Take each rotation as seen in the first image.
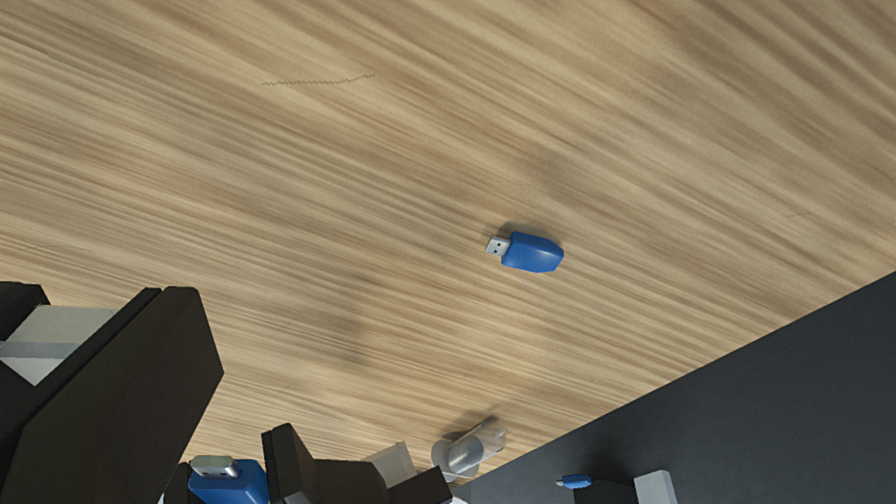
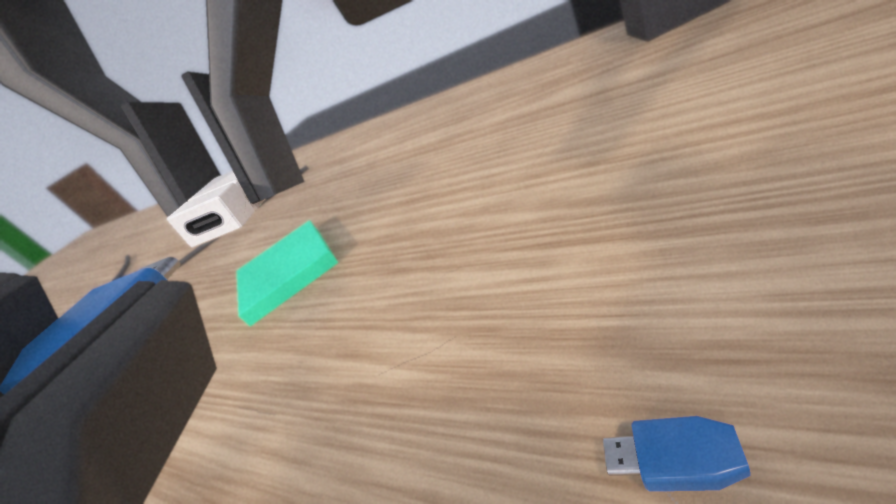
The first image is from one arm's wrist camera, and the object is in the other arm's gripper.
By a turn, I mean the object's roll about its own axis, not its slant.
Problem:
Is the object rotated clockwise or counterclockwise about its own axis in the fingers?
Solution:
Clockwise
